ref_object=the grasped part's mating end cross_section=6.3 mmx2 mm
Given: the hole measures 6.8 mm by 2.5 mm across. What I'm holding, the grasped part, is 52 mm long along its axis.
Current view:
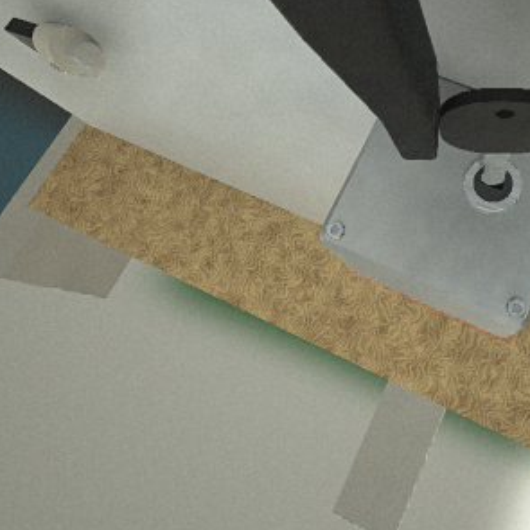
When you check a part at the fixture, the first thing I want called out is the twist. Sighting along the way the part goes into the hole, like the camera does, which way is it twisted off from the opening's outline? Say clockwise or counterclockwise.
counterclockwise
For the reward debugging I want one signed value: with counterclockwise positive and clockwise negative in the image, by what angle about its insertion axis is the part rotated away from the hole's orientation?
21°
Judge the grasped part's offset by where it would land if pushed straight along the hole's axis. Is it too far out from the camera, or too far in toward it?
Too far in toward the camera, 4 mm.
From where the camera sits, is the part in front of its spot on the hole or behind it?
in front
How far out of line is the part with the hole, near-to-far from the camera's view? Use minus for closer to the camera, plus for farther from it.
-4 mm
